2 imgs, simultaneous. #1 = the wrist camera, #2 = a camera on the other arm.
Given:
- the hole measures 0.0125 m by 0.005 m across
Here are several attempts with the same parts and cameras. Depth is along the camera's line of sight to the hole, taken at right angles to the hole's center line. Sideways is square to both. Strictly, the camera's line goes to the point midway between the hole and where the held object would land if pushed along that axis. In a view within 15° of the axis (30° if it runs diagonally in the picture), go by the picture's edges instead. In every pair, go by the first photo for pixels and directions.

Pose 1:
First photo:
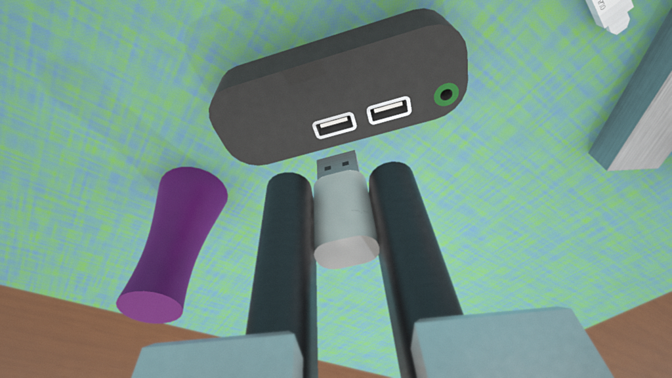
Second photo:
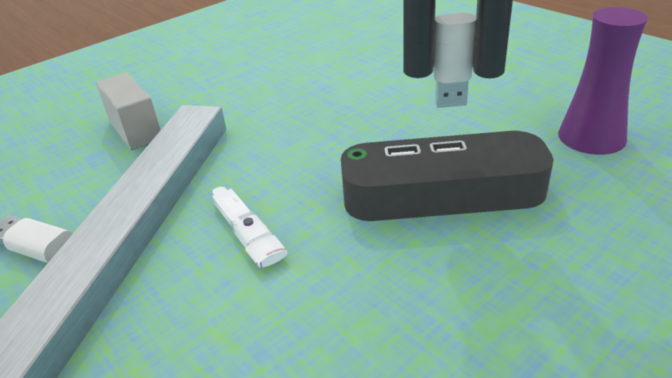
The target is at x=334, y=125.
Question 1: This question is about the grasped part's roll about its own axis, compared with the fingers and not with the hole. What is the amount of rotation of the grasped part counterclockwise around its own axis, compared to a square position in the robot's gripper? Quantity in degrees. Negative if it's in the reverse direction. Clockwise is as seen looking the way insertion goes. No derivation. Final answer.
11

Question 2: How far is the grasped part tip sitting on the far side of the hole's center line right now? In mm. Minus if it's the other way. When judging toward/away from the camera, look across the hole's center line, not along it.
0

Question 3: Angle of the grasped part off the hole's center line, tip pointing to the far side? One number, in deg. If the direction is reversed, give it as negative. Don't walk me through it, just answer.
0

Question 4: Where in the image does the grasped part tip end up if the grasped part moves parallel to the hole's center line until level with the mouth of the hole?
x=334, y=125

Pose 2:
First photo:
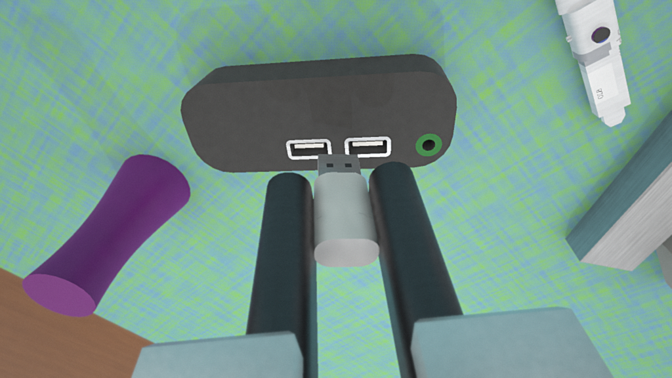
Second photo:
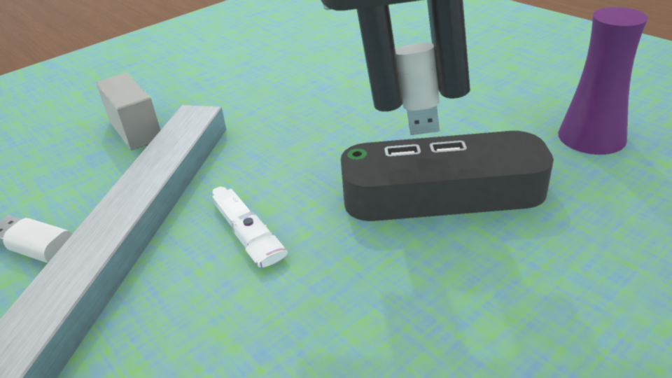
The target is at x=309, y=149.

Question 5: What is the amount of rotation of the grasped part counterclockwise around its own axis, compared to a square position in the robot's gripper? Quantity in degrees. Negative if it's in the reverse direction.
-8

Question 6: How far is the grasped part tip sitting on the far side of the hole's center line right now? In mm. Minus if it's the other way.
-4

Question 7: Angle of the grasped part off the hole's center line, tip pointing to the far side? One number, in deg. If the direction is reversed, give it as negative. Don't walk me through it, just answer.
-4

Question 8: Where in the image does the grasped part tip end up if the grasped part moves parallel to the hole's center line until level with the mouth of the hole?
x=339, y=144

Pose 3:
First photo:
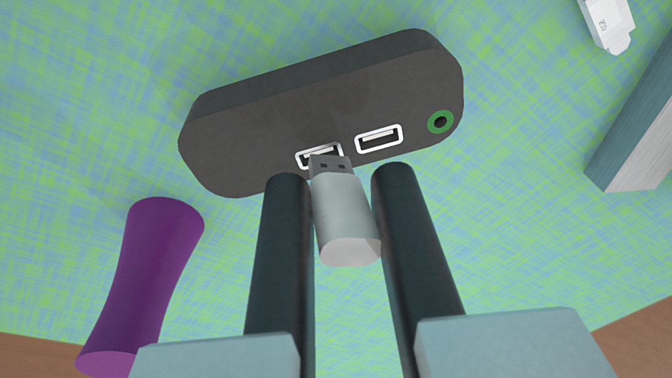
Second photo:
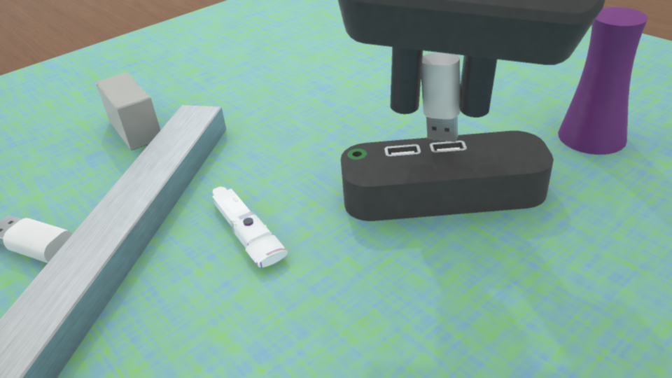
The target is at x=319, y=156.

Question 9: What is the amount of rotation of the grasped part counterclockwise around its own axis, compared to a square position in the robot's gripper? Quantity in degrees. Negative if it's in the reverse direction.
-17

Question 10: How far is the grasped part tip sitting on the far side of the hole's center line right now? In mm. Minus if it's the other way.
-2

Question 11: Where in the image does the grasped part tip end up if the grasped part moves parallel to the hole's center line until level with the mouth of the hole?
x=326, y=150

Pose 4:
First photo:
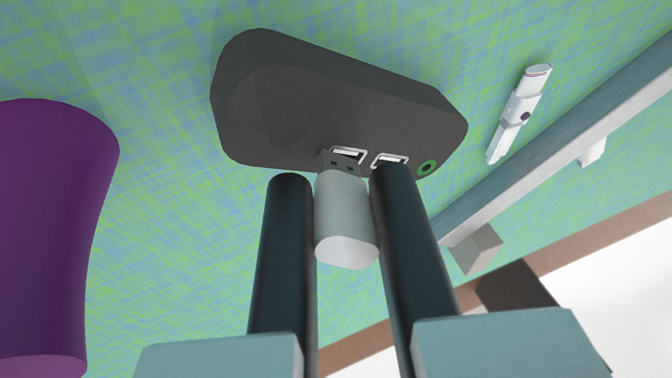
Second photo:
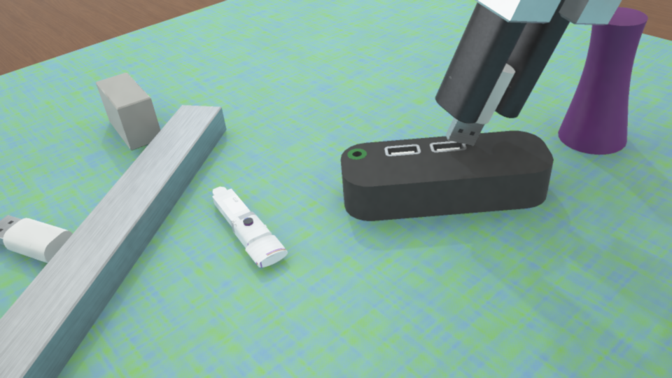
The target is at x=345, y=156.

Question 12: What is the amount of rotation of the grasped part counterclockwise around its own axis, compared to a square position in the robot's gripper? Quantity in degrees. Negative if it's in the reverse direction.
-30

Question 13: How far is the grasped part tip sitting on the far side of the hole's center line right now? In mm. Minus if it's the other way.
-4

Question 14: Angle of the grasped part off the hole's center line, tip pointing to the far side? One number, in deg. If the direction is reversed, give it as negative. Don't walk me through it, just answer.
16

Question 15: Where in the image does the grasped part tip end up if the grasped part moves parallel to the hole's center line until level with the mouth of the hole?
x=334, y=153

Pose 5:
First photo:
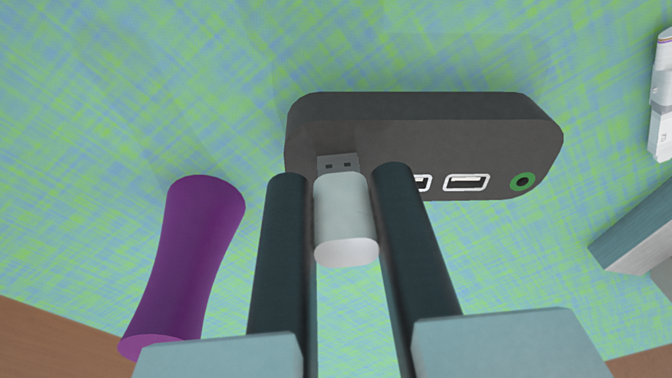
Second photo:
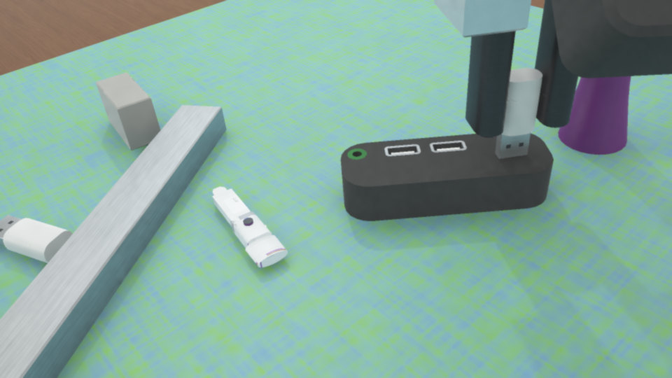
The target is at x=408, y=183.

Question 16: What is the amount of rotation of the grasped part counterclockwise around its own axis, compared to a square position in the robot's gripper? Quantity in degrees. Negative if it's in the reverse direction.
0

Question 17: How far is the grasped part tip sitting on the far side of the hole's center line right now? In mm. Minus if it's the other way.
-16

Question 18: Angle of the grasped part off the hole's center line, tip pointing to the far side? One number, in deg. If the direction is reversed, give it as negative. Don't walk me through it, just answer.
0

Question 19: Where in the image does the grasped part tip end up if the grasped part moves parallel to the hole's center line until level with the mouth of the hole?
x=337, y=158
